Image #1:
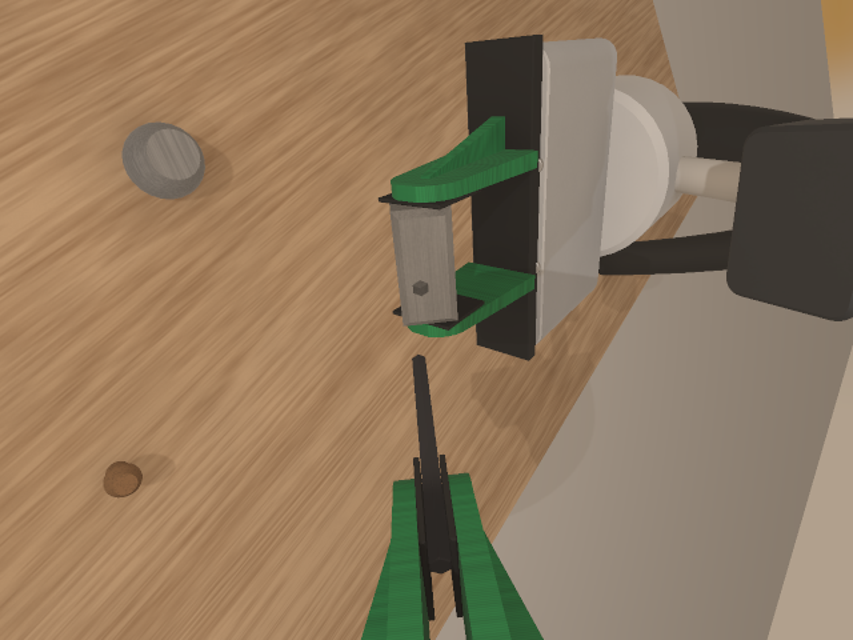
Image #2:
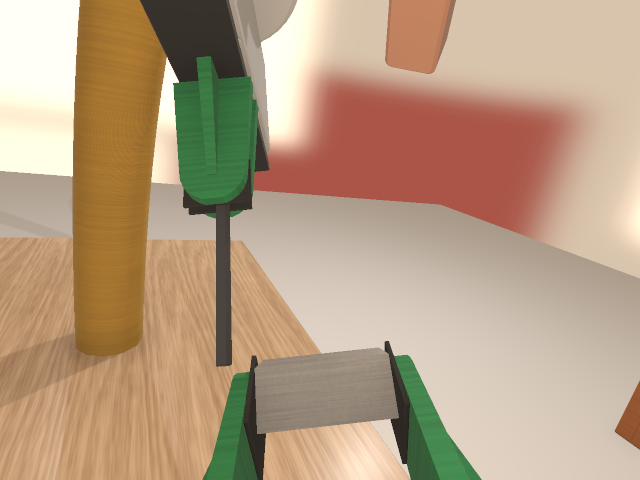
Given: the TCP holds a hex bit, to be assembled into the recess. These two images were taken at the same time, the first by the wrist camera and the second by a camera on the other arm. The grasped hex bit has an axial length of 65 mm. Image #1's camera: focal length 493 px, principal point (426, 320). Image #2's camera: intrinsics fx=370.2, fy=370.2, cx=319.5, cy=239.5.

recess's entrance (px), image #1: (420, 288)
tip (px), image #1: (418, 360)
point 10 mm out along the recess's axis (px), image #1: (423, 304)
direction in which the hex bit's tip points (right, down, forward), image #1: [-0.07, -0.46, 0.89]
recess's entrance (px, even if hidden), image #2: (304, 357)
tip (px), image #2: (224, 366)
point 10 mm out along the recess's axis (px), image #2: (301, 319)
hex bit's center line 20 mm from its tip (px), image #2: (223, 293)
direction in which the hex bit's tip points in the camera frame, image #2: [0.10, 0.93, -0.36]
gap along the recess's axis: 0.2 mm
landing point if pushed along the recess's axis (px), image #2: (224, 366)
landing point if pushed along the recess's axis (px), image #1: (418, 359)

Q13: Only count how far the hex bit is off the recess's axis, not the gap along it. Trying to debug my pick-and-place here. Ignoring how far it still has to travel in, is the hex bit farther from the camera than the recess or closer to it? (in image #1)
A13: Farther

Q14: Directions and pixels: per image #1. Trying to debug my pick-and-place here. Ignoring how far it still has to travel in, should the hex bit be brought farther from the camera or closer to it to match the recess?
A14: Closer

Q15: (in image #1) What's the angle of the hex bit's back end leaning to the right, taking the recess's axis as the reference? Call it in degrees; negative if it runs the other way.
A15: -1

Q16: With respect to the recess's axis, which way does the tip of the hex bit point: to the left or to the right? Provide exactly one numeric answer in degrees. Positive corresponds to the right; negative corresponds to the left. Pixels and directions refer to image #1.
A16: 1

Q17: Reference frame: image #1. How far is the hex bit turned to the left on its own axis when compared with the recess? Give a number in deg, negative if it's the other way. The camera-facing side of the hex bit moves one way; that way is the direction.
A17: 0

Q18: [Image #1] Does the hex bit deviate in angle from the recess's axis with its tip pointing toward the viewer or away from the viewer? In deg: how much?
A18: 0 degrees

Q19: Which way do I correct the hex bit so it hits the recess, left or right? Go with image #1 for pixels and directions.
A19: right

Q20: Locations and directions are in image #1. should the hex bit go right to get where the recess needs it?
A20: yes

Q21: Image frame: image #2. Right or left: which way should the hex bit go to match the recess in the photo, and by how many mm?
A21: Right, 21.5 mm

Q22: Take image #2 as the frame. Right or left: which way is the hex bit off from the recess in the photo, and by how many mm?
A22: Left, 21.5 mm
